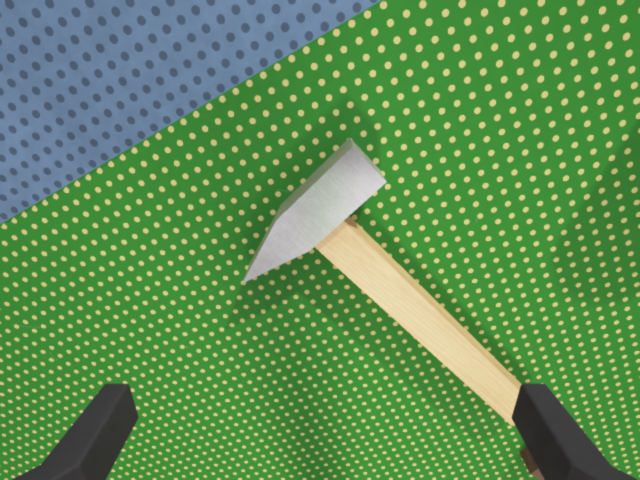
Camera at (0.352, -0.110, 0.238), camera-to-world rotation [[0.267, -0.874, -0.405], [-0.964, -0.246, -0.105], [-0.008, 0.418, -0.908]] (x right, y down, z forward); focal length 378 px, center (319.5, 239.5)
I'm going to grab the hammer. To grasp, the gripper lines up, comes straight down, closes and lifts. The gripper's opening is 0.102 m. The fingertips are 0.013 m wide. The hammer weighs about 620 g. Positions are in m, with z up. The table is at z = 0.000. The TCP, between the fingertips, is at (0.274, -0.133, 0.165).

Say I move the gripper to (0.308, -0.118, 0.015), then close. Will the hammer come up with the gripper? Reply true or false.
false

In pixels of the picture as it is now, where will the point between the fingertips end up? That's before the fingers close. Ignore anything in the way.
(315, 149)

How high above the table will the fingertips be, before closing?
0.015 m

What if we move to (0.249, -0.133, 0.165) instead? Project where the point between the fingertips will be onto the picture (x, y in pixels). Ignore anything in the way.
(301, 459)

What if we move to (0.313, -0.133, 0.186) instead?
(386, 341)

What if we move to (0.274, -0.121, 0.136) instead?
(289, 325)
